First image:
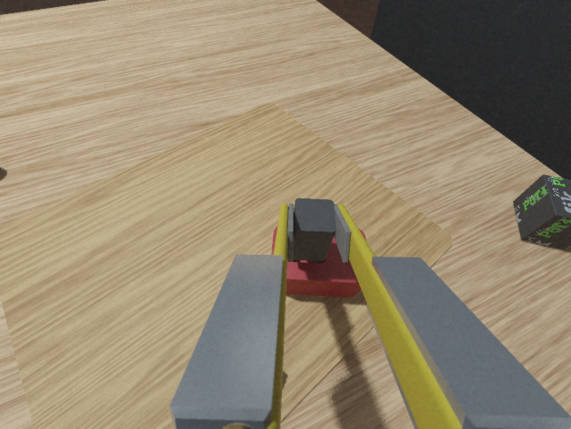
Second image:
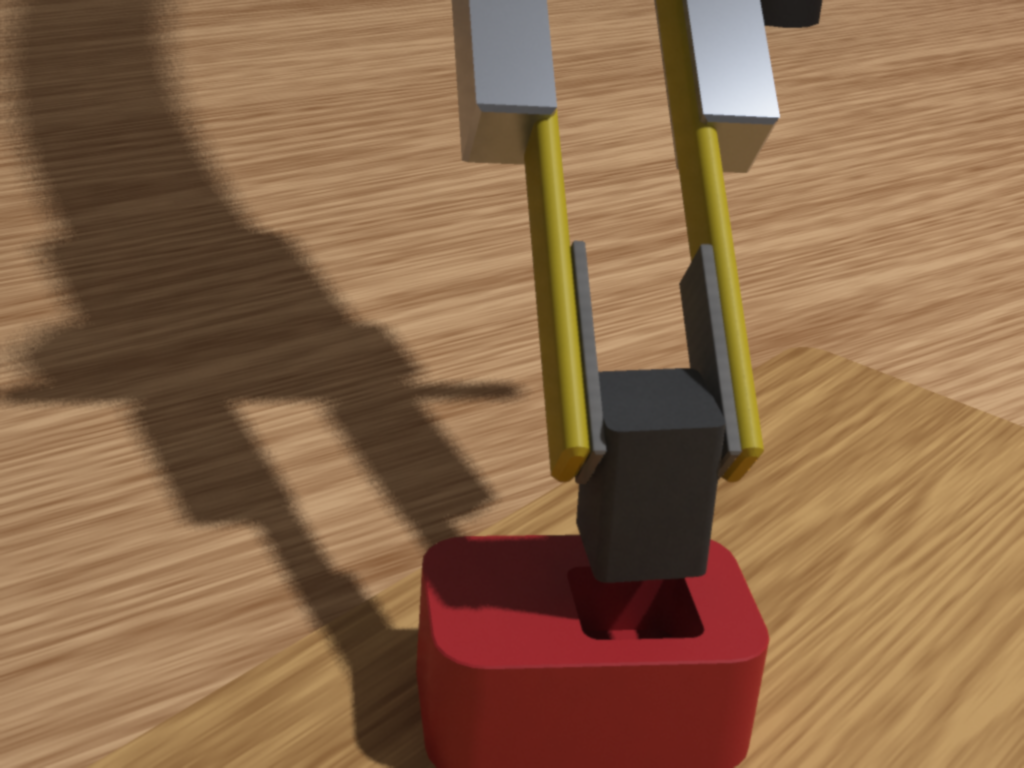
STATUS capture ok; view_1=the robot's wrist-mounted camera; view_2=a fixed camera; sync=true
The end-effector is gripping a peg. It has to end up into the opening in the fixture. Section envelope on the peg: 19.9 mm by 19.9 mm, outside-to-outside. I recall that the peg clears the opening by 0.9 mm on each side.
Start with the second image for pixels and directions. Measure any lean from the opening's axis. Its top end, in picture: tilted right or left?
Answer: left
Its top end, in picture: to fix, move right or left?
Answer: right
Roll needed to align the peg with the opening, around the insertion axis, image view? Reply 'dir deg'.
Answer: cw 2
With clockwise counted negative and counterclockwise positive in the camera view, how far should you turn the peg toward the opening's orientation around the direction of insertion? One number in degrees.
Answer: -2°
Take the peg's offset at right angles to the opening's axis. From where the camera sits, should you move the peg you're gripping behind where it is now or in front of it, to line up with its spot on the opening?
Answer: In front
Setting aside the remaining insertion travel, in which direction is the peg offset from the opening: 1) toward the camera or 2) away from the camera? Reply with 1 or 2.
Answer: 2
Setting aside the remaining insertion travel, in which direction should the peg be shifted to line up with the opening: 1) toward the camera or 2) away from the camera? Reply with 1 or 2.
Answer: 1
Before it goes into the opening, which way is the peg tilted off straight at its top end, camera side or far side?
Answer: Camera side
